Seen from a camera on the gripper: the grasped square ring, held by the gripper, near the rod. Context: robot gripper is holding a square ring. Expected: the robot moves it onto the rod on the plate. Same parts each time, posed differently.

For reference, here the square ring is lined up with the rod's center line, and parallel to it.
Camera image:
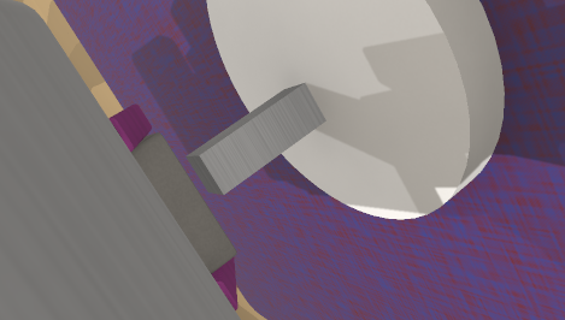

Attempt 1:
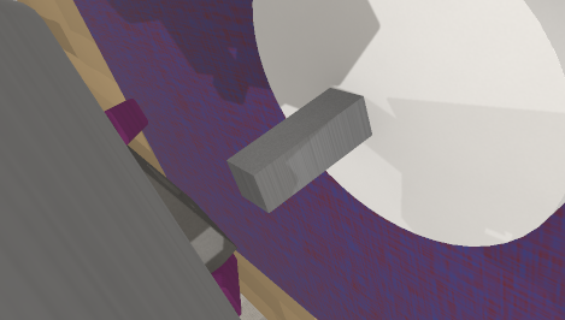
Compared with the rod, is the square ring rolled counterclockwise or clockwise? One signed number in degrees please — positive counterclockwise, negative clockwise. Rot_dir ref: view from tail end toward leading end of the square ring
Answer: 6.2

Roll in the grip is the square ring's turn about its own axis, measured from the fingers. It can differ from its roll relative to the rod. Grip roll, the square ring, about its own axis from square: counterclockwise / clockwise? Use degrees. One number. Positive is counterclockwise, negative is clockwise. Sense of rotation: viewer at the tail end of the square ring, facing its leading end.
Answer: -17.1

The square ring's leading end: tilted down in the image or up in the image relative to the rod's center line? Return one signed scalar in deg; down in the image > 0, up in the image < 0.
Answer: -12.8

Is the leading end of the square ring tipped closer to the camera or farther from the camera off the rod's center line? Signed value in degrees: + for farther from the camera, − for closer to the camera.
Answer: -14.9

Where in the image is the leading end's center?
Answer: (170, 186)

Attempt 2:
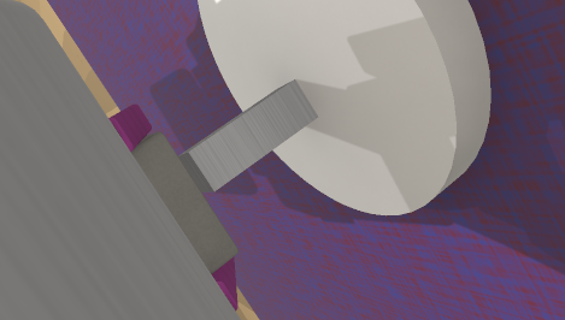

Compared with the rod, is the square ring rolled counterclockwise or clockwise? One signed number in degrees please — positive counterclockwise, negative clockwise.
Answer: -4.7

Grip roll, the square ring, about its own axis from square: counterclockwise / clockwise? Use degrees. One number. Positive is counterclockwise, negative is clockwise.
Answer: 0.0

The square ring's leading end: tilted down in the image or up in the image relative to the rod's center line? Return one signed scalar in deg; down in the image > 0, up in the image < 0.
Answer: -0.7

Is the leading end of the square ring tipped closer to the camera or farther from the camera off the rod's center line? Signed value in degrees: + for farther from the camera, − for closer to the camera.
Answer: 1.0

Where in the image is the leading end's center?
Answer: (181, 191)
